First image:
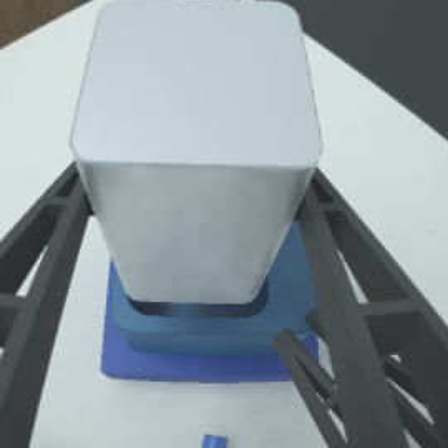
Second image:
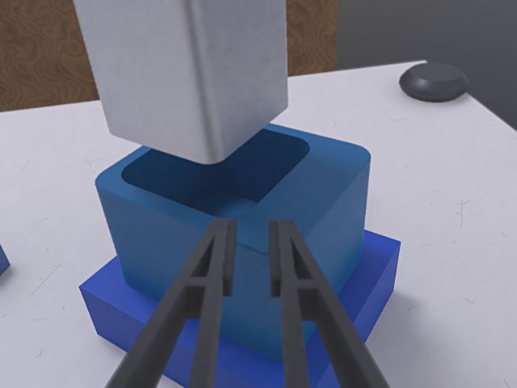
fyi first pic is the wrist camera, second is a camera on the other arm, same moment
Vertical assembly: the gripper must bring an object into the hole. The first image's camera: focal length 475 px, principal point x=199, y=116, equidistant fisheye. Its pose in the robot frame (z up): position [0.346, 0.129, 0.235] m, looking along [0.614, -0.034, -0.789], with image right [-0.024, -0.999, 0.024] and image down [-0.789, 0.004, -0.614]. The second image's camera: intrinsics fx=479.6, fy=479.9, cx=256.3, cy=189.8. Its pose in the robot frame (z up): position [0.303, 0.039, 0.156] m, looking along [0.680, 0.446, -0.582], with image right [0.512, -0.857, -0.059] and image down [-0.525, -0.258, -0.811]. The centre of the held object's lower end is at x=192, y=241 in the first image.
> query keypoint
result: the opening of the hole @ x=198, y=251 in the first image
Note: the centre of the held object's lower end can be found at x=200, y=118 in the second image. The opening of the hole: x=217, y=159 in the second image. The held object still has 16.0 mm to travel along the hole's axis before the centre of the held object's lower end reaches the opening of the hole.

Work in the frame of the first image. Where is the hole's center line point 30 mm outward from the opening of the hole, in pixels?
x=200, y=215

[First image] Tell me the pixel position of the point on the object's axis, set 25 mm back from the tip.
x=193, y=208

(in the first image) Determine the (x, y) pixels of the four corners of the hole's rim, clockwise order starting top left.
x=135, y=189, x=263, y=192, x=269, y=317, x=124, y=314

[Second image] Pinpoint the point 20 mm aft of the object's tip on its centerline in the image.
x=191, y=56

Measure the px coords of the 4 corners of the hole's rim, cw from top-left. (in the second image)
x=109, y=176, x=204, y=113, x=319, y=142, x=236, y=224

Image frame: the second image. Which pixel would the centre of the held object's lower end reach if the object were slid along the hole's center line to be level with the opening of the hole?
x=207, y=161

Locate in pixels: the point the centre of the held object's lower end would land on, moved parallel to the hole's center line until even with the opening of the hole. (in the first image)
x=192, y=258

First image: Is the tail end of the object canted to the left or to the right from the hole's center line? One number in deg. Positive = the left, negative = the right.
0
